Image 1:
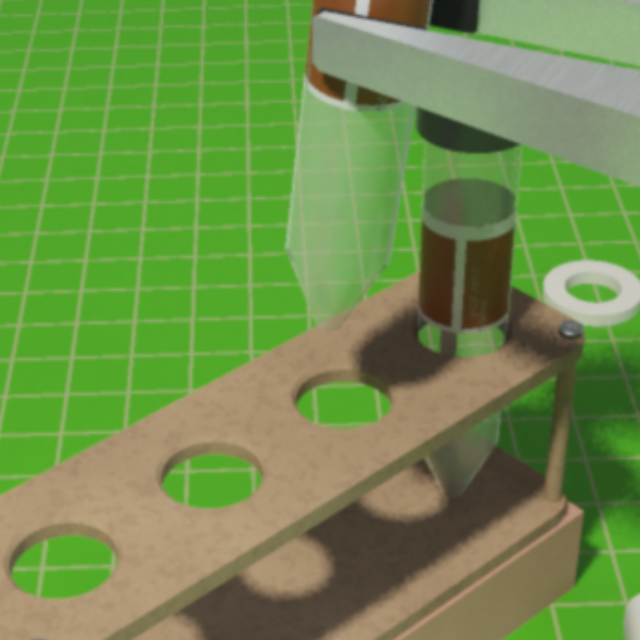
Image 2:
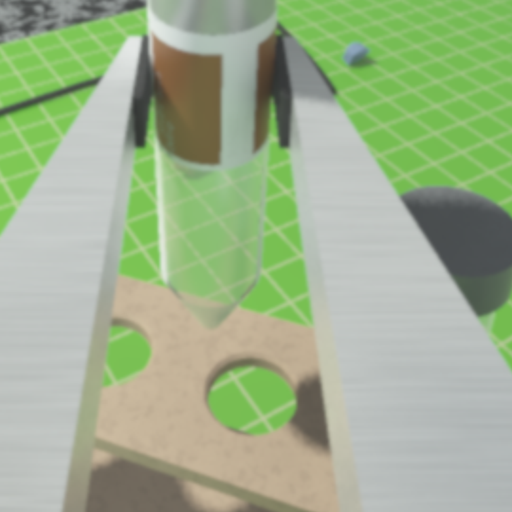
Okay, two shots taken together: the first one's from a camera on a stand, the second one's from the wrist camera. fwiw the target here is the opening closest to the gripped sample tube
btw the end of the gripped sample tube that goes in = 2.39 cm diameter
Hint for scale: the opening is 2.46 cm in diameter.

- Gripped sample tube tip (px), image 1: [328, 323]
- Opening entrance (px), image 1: [343, 395]
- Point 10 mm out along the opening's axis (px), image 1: [344, 363]
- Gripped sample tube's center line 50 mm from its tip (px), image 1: [352, 142]
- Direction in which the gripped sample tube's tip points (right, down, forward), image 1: [-0.07, 0.76, 0.64]
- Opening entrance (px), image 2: [252, 391]
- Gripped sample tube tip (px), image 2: [211, 319]
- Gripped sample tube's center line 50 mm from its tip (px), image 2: [211, 180]
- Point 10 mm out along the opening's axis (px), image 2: [253, 367]
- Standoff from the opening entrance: 29.9 mm
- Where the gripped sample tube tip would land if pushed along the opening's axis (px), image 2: [211, 396]
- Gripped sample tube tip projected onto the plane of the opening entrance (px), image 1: [328, 421]
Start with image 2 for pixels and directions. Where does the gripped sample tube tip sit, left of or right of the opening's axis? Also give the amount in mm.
Left, 11.3 mm
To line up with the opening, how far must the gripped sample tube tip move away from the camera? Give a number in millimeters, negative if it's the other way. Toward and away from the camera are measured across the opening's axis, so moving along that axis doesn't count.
2.0
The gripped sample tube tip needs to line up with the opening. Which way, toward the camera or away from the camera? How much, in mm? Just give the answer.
Away, 2.0 mm
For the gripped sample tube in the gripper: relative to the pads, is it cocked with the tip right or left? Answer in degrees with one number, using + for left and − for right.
0
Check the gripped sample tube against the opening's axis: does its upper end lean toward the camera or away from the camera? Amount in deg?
Toward, 7 deg
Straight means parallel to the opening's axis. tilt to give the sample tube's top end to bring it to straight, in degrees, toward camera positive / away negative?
-7°
